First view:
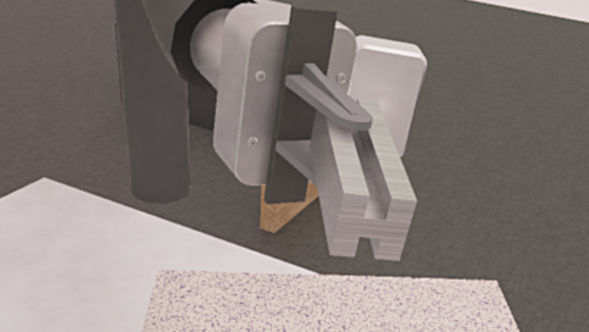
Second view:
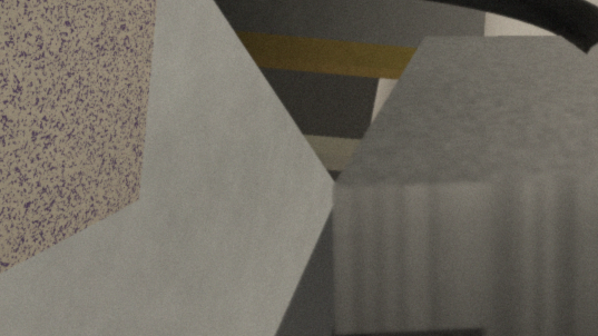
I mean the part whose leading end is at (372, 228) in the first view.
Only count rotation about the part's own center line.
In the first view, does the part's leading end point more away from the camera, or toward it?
Toward
